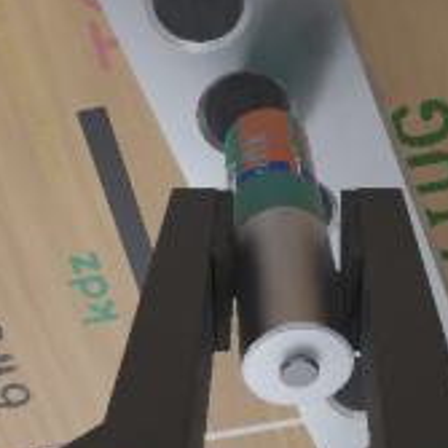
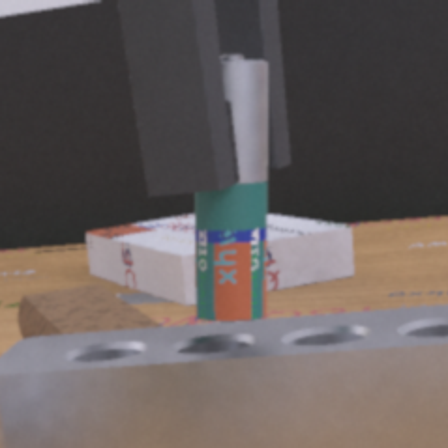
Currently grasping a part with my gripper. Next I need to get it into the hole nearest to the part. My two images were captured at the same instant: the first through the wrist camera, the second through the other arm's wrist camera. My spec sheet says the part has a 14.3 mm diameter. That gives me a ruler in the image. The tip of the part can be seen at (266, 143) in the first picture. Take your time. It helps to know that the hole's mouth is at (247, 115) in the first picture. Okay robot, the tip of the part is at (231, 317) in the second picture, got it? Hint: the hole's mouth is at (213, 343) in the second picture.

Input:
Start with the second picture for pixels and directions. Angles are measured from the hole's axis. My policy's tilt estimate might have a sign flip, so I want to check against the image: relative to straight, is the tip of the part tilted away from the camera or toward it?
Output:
The tip is tilted toward the camera.
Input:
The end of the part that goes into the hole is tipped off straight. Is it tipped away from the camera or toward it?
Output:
toward
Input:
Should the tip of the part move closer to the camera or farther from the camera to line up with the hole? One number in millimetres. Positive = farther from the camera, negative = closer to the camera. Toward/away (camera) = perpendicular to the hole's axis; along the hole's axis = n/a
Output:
-1.5
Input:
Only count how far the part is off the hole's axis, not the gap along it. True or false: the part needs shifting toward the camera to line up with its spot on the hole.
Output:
True
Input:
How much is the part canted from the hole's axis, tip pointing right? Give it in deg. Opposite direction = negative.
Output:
-5
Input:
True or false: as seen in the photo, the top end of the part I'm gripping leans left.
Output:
False
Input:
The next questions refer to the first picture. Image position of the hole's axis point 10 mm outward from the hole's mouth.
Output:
(246, 144)
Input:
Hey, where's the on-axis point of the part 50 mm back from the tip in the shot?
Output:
(298, 367)
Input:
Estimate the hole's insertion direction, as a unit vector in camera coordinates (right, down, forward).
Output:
[-0.03, -0.42, 0.91]
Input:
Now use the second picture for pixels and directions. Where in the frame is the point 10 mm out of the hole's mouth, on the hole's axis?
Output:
(209, 295)
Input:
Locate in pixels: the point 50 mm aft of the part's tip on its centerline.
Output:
(230, 62)
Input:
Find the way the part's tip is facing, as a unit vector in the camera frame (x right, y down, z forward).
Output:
[0.04, 0.97, 0.24]
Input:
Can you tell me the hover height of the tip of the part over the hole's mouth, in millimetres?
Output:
4.7 mm
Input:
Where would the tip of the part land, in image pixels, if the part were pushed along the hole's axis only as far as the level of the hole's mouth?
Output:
(233, 340)
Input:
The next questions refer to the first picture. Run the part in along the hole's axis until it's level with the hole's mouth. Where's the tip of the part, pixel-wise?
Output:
(266, 129)
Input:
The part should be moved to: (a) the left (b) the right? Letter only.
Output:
a
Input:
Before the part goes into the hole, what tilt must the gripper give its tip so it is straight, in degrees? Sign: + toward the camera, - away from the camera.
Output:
-3°
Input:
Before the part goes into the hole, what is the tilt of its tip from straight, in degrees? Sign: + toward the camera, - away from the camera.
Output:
+3°
